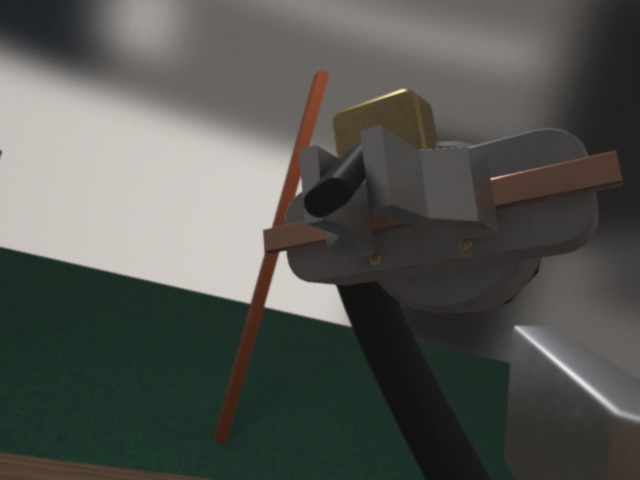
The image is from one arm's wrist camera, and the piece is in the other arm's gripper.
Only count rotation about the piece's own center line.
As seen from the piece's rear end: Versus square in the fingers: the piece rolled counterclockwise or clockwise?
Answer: clockwise
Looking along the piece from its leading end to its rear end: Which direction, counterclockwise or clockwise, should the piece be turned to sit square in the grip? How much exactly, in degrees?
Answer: clockwise, 17 deg
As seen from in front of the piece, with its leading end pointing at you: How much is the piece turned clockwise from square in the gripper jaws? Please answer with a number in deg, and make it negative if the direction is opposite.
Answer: -17
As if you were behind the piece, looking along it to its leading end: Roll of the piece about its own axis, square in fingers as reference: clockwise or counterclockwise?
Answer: clockwise
